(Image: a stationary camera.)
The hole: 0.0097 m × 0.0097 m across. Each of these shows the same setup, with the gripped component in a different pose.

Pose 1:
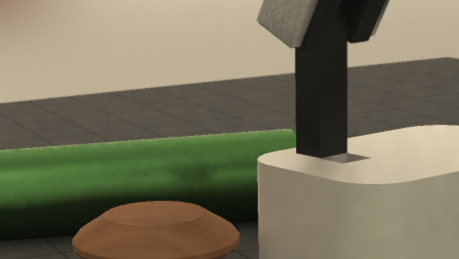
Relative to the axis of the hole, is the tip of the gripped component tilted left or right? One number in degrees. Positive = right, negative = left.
0
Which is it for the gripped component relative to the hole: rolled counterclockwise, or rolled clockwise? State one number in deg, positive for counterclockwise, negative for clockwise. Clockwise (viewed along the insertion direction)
1
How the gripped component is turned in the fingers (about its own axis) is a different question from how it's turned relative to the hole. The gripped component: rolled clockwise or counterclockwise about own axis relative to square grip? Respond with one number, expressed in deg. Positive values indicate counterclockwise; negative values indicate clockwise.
-5
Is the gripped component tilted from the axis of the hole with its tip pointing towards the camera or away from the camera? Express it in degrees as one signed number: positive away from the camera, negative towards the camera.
0
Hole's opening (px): (344, 158)
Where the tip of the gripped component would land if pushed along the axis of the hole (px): (321, 160)

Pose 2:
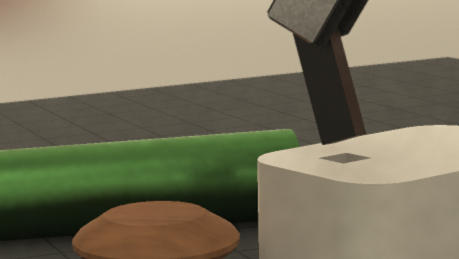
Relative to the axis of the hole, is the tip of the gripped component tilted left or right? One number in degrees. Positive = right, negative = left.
14
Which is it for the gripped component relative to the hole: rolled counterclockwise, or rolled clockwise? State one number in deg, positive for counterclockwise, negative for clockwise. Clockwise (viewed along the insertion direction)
32
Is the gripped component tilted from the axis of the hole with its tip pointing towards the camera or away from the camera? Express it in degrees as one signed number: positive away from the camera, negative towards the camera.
-13
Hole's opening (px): (344, 158)
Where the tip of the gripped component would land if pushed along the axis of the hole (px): (344, 158)

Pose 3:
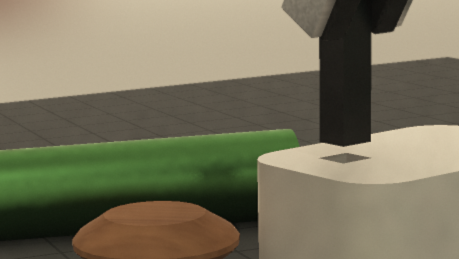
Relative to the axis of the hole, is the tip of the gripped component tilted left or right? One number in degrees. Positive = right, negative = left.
0
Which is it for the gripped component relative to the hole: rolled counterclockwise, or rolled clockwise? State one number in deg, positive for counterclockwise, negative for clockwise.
0
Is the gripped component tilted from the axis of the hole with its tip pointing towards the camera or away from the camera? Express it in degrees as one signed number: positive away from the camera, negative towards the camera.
0
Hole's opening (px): (344, 158)
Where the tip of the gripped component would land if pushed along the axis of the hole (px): (344, 158)

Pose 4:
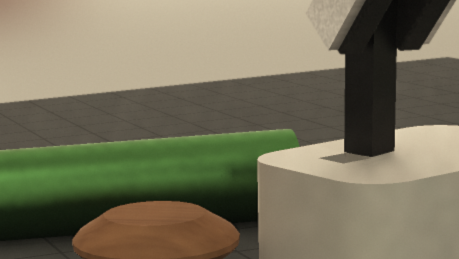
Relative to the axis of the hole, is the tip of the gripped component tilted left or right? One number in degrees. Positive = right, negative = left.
0
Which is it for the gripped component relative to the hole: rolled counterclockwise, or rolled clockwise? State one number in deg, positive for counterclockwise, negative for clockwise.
8
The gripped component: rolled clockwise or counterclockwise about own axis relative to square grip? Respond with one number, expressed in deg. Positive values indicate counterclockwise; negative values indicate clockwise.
14
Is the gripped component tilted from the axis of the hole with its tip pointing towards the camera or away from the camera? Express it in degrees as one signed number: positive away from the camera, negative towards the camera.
1
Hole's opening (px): (344, 158)
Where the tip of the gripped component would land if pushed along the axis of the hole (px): (369, 152)

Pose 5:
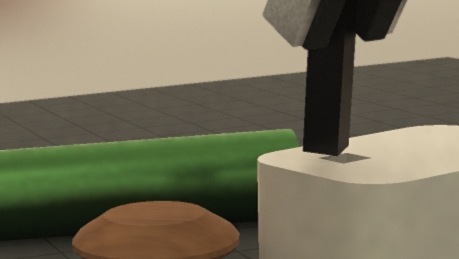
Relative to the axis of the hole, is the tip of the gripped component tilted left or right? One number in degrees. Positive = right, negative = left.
-3
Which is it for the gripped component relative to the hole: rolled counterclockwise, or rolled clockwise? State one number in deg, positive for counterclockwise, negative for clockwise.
31
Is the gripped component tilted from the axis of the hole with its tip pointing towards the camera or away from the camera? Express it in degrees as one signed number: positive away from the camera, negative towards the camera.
7
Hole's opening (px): (344, 158)
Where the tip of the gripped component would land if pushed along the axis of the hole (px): (325, 161)

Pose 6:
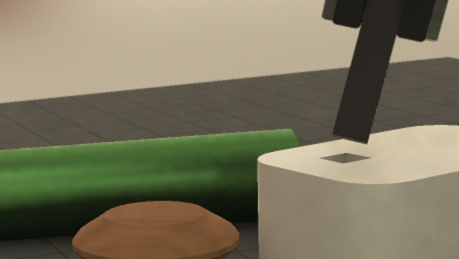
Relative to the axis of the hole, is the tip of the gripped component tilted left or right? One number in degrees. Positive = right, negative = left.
-14
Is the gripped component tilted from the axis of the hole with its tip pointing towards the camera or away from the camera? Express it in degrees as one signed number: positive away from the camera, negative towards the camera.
-14
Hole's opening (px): (344, 158)
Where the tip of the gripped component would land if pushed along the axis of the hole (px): (349, 157)

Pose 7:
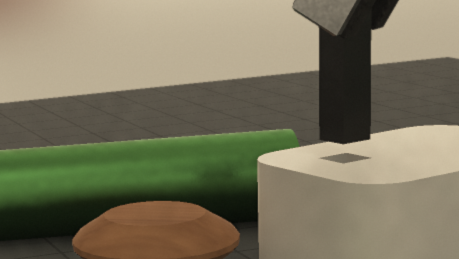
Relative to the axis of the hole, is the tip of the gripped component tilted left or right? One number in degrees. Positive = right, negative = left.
0
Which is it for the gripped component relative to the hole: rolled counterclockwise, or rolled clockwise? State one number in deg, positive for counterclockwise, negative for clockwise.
0
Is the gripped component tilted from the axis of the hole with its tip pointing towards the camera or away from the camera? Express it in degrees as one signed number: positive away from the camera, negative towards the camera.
0
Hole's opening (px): (344, 158)
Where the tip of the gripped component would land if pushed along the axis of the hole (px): (344, 158)

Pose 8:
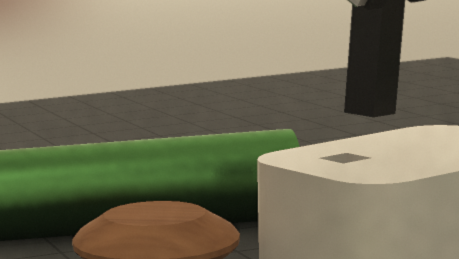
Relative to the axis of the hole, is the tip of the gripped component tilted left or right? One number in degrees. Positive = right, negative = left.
-4
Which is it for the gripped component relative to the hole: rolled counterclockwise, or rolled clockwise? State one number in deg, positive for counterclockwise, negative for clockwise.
10
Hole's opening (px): (344, 158)
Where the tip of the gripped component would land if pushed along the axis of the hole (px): (369, 157)
